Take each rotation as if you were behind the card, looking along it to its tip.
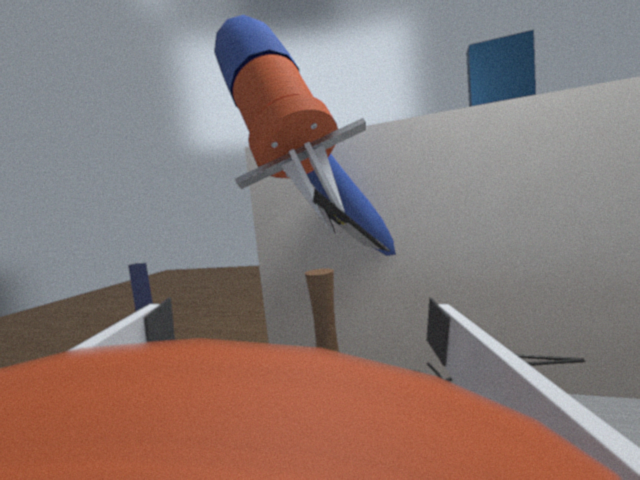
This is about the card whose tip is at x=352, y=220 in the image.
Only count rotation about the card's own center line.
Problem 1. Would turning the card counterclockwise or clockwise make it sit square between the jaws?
counterclockwise

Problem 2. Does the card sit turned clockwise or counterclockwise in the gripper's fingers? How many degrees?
clockwise, 25°
